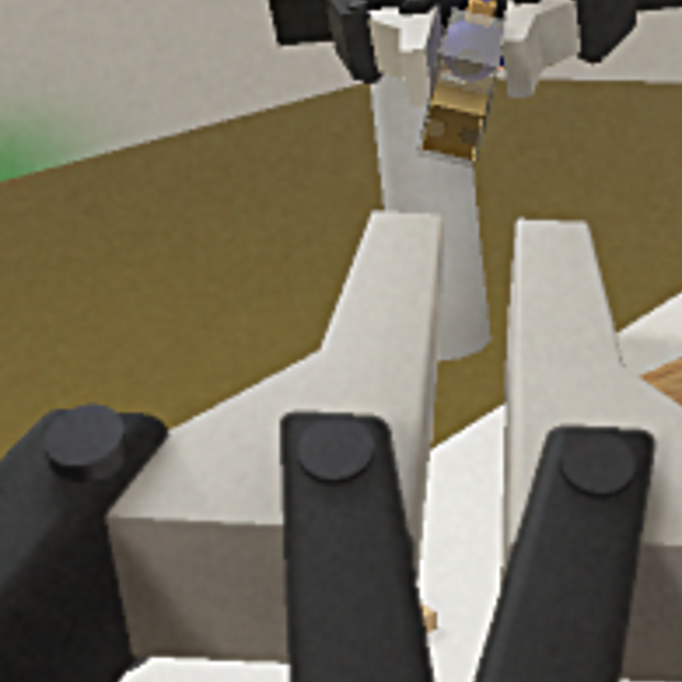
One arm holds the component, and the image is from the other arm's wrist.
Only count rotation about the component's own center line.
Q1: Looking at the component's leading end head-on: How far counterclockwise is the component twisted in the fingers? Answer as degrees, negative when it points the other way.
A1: -20

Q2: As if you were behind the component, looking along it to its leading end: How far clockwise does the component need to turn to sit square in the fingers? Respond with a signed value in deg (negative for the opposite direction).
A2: 20
